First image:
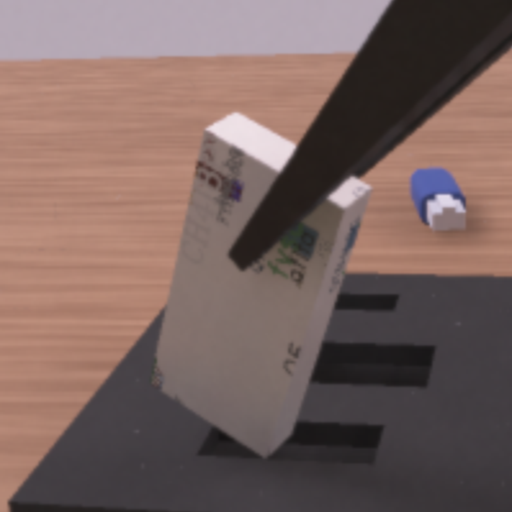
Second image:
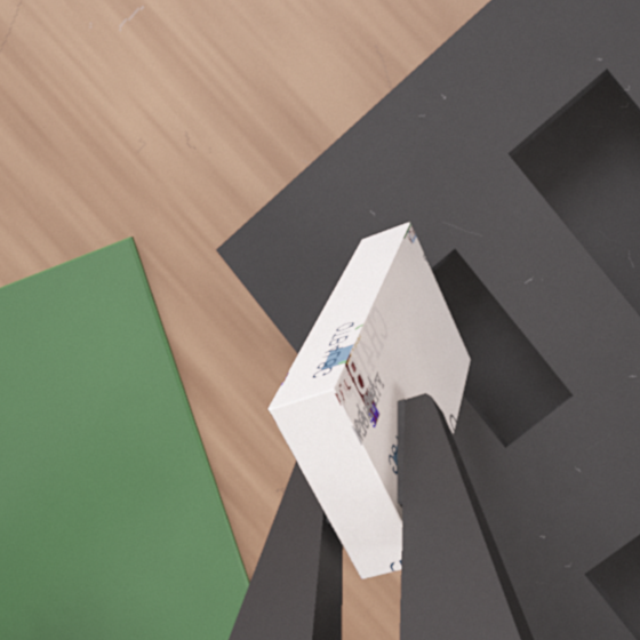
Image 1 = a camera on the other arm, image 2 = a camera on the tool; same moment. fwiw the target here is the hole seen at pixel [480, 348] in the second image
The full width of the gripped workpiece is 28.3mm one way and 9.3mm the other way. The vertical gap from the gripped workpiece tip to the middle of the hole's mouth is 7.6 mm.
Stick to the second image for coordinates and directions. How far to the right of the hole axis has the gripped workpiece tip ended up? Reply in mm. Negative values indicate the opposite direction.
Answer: -10.5

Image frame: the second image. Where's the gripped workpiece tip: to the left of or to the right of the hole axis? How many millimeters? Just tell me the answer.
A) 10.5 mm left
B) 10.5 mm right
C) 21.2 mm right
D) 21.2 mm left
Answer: A

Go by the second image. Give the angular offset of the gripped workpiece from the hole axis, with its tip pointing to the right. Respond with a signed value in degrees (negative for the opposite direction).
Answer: -1

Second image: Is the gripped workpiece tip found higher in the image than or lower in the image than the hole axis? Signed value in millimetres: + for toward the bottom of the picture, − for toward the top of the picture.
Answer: -8.9

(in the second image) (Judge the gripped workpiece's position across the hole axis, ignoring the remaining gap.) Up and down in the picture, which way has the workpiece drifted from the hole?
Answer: Up

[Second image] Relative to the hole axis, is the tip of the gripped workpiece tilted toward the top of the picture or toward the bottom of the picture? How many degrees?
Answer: Up, 24°

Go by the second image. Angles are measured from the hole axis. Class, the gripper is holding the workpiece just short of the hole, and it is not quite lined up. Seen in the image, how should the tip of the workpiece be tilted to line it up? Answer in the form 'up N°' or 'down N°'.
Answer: down 24°

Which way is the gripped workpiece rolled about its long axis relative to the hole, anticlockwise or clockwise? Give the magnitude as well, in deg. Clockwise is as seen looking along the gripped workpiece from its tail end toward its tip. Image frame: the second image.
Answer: Clockwise, 20°
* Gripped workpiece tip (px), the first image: (220, 408)
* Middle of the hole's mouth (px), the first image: (292, 439)
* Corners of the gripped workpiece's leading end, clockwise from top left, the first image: (149, 383), (178, 361), (291, 434), (265, 459)
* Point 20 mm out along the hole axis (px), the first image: (286, 348)
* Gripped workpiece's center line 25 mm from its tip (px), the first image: (245, 315)
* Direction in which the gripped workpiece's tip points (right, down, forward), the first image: [-0.25, 0.75, 0.61]
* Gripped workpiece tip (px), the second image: (417, 300)
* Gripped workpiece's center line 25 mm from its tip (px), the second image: (394, 364)
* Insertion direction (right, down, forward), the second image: [0.21, -0.11, 0.97]
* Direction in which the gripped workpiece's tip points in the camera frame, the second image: [0.17, -0.50, 0.85]
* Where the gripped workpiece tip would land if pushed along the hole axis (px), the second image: (425, 300)
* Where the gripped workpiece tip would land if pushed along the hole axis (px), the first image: (223, 442)
